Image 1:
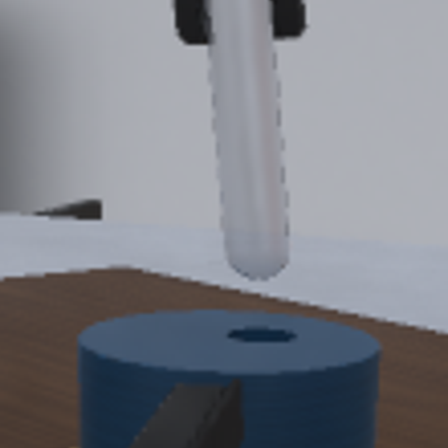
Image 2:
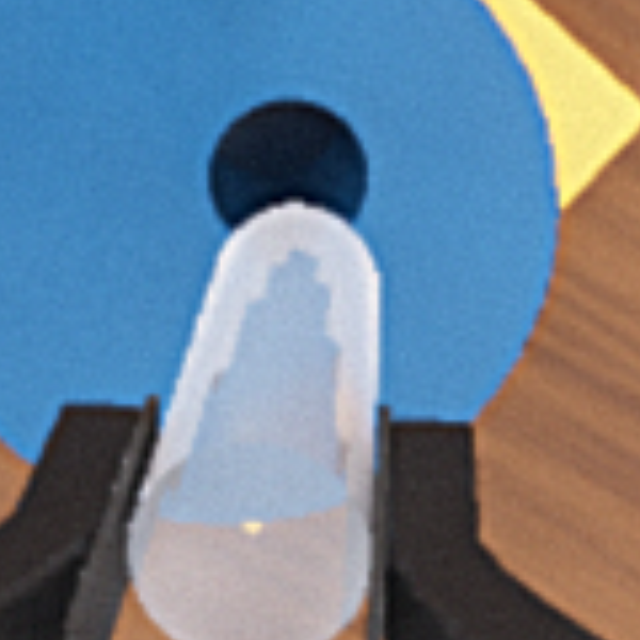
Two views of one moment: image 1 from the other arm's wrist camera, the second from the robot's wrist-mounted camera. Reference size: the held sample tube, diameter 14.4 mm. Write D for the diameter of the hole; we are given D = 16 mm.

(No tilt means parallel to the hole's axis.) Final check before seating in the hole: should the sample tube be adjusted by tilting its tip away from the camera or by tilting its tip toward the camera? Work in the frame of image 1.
It should be adjusted by tilting its tip 5° away from the camera.
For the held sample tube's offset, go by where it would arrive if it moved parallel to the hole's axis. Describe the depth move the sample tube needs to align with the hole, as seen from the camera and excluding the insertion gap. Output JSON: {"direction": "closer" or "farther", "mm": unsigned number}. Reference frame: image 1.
{"direction": "farther", "mm": 5}
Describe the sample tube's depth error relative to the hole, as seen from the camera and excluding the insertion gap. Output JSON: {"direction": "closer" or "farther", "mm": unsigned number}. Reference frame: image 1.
{"direction": "closer", "mm": 5}
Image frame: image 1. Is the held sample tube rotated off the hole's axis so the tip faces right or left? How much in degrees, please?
Right, 6 degrees
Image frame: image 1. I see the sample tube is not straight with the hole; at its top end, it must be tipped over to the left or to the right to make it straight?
It must be tipped to the right.
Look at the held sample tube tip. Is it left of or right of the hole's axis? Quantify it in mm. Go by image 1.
Left, 1 mm
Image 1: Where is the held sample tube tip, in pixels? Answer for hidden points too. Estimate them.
(260, 279)
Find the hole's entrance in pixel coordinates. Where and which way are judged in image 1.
(262, 335)
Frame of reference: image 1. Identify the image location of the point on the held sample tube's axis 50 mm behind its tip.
(241, 44)
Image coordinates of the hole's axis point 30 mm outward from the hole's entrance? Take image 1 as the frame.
(265, 203)
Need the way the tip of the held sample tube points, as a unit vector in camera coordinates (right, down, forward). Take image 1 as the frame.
[0.04, 0.98, 0.19]
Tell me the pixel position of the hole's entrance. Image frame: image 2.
(288, 178)
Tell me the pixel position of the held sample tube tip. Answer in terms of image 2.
(299, 266)
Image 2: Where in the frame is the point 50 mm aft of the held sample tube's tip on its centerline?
(266, 458)
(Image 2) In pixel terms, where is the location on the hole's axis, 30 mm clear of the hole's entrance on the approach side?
(311, 275)
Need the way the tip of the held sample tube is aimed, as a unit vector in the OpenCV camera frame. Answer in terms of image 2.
[0.03, -0.34, 0.94]
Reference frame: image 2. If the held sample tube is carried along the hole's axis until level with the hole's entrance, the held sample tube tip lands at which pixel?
(289, 223)
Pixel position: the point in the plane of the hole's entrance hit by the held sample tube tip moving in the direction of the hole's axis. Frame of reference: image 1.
(258, 339)
